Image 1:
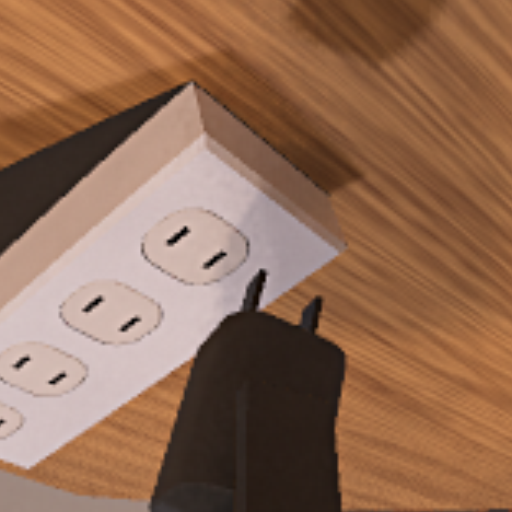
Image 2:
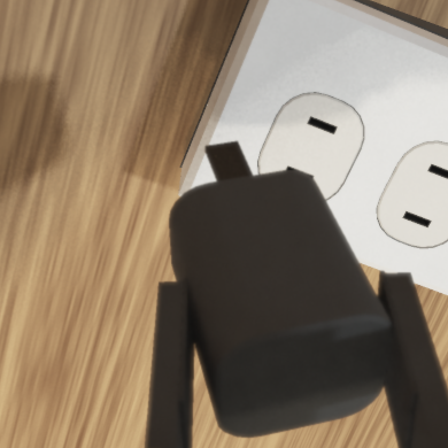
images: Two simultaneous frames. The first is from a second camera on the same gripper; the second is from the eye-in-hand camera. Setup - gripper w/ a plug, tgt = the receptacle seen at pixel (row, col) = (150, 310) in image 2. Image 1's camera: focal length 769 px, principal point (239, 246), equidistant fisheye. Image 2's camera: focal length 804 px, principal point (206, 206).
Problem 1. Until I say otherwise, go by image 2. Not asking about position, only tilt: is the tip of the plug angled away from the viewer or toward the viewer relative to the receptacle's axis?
toward
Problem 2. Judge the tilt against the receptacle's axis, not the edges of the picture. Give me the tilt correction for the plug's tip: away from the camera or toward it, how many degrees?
Away from the camera, 21.3°
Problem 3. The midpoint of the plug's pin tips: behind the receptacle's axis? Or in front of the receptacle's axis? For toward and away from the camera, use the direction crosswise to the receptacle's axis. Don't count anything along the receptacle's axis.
in front
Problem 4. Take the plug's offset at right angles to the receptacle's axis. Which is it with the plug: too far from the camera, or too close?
Too close to the camera, 9.5 mm.
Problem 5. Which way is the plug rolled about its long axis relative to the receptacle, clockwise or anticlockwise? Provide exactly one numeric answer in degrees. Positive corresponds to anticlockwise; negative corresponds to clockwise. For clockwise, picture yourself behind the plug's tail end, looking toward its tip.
24.6
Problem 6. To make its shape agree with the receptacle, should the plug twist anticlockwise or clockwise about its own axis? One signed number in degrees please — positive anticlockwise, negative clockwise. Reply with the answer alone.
-24.6
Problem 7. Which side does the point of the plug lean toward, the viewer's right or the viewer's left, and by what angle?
The viewer's left, 10.5°
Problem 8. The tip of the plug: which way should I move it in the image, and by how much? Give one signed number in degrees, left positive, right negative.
-10.5°
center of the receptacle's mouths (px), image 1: (196, 248)
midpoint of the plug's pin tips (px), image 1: (285, 289)
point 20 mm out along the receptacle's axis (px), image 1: (209, 311)
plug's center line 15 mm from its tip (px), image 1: (271, 351)
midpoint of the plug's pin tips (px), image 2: (221, 171)
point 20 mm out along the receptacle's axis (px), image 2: (320, 181)
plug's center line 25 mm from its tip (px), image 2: (257, 261)
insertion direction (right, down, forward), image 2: [0.02, -0.38, 0.92]
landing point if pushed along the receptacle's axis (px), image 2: (220, 126)
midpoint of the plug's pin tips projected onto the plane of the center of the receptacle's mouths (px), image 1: (256, 192)
